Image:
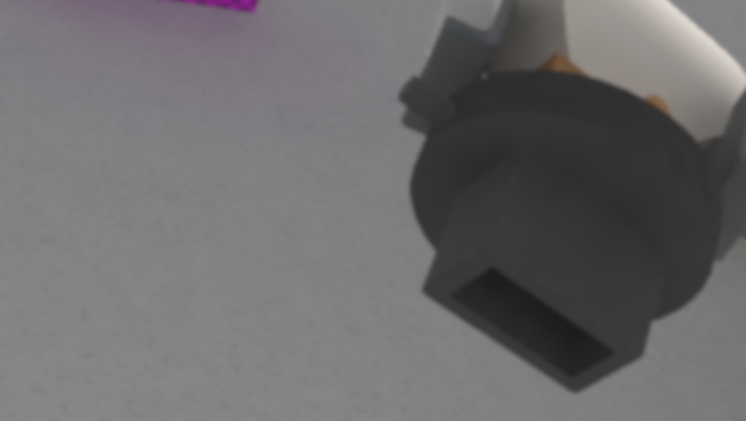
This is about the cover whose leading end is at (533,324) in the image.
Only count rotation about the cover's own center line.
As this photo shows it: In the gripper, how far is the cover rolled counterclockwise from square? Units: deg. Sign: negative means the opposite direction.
-19
